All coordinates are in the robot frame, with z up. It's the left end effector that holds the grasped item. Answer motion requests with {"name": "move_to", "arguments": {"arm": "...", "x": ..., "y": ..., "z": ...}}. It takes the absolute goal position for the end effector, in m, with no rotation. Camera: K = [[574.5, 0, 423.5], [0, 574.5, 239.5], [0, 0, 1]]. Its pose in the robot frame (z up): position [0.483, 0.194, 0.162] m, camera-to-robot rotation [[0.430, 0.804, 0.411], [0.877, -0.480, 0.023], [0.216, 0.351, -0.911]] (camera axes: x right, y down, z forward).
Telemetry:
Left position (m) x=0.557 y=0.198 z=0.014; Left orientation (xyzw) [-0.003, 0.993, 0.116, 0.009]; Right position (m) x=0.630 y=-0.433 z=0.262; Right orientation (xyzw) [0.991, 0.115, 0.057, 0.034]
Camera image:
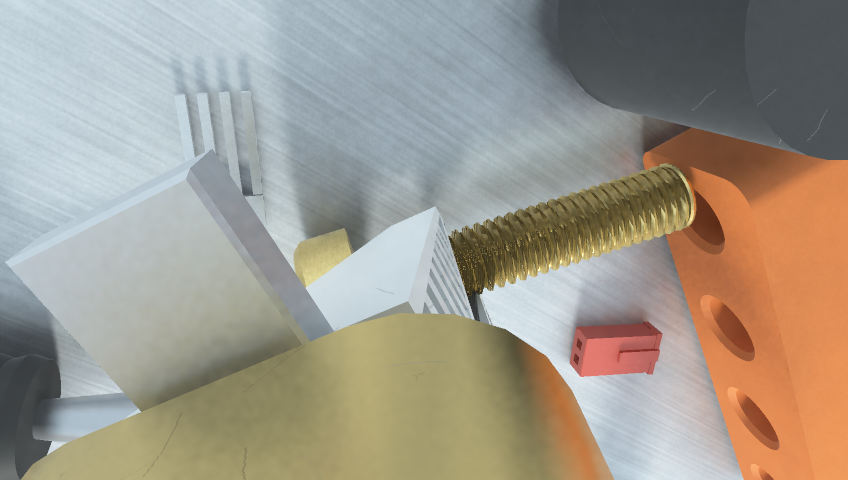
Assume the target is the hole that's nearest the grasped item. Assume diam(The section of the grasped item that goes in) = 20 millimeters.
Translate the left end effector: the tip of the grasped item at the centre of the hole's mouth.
{"name": "move_to", "arguments": {"arm": "left", "x": 0.567, "y": 0.201, "z": 0.015}}
